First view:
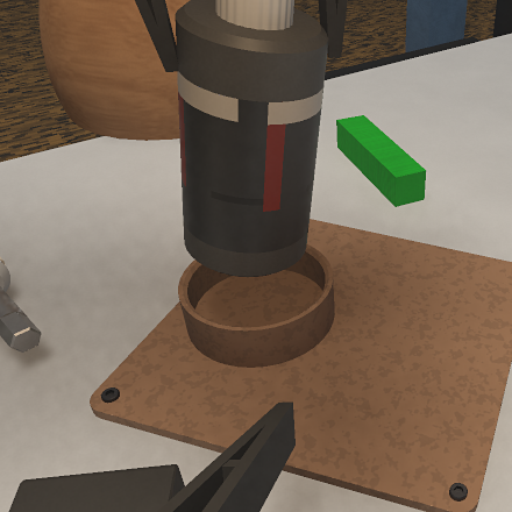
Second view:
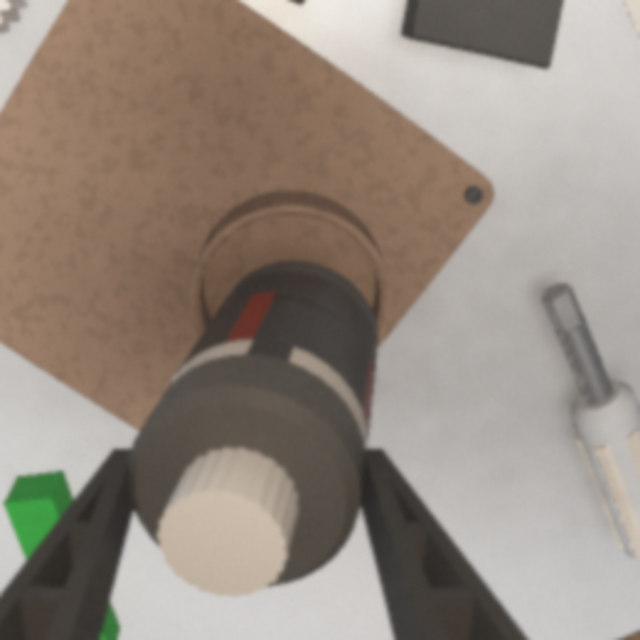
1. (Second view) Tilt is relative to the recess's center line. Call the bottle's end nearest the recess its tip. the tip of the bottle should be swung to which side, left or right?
left

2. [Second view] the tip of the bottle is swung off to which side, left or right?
right

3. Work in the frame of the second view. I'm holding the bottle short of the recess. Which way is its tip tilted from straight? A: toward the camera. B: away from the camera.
B

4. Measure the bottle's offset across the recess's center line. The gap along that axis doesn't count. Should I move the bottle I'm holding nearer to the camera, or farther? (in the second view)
I should move it nearer.

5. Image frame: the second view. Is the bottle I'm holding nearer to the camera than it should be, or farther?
It's farther than it should be.

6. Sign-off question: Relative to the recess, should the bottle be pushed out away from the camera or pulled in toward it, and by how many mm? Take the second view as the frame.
In toward the camera, 3 mm

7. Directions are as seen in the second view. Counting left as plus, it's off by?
-1 mm

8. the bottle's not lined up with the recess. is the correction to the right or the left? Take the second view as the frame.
to the left

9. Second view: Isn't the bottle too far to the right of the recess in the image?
Yes
